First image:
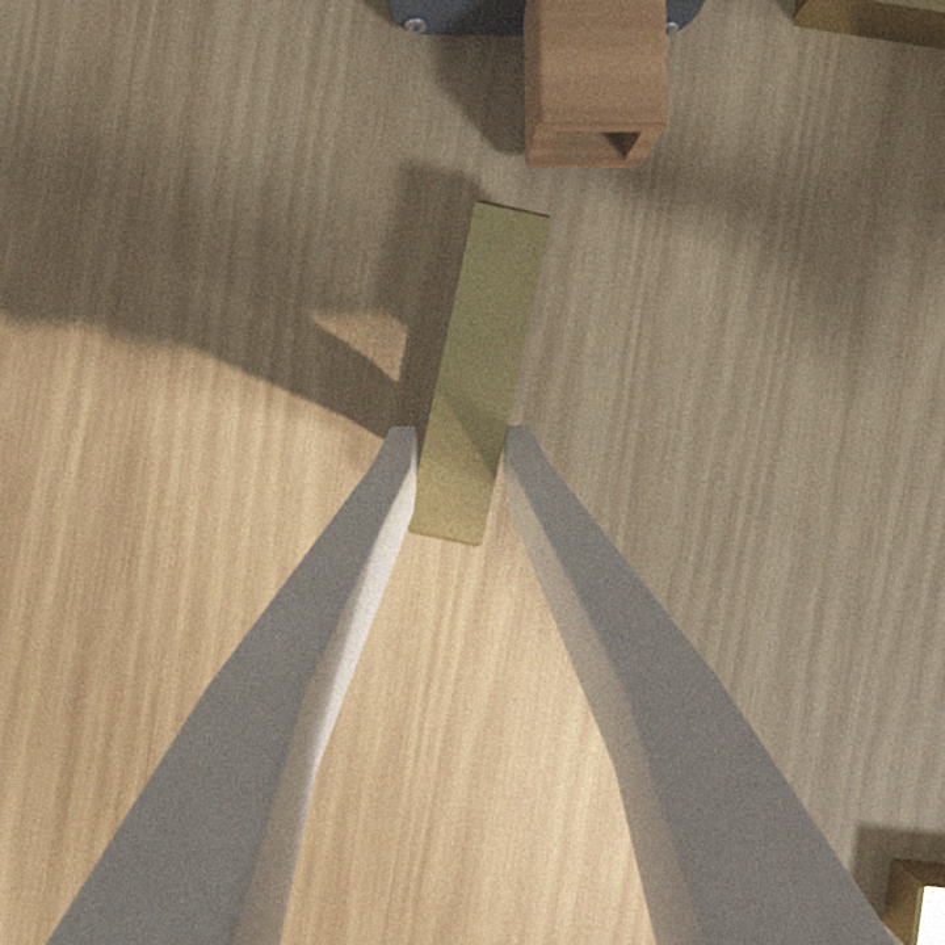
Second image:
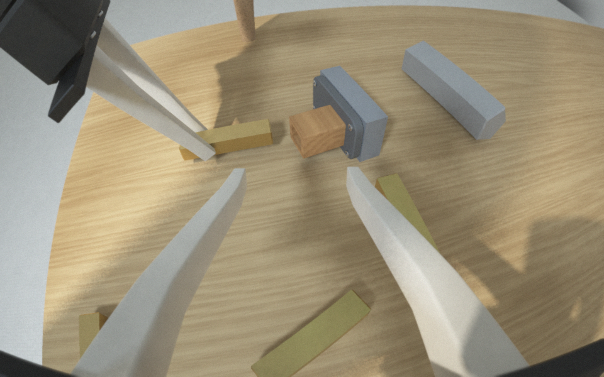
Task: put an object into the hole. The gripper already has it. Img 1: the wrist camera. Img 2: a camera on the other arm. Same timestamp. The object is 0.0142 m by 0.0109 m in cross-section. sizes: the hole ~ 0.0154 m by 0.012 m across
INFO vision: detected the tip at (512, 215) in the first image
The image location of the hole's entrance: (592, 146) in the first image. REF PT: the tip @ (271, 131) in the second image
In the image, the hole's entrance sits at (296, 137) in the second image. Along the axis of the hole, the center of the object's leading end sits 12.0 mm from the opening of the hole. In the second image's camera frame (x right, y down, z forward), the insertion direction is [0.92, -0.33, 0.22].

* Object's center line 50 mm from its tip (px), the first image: (457, 474)
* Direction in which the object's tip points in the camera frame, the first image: [0.21, -0.98, -0.02]
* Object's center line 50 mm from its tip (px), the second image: (198, 144)
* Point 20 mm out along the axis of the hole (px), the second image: (267, 146)
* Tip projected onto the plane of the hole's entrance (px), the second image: (288, 126)
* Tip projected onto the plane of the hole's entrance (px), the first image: (511, 151)
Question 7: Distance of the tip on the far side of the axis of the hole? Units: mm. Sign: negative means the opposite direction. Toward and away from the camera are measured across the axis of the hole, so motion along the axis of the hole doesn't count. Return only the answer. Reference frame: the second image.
12
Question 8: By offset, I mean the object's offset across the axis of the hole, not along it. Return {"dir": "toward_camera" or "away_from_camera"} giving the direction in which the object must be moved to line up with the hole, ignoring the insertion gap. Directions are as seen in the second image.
{"dir": "toward_camera"}
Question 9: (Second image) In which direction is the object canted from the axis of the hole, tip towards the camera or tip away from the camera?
Towards
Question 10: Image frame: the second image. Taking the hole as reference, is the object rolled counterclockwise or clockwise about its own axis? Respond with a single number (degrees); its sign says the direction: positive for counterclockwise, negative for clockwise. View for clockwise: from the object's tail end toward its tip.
2
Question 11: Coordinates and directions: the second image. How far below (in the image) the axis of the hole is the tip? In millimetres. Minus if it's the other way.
-9
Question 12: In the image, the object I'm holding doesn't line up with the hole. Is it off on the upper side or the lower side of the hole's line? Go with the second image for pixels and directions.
upper
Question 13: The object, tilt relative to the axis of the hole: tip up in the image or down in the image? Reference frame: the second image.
Down
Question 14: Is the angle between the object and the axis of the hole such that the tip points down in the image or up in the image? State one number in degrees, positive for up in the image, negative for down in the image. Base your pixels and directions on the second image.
-8
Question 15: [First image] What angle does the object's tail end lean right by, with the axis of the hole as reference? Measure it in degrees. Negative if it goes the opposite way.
-13
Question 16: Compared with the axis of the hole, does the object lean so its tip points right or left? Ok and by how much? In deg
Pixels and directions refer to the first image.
Right, 13°
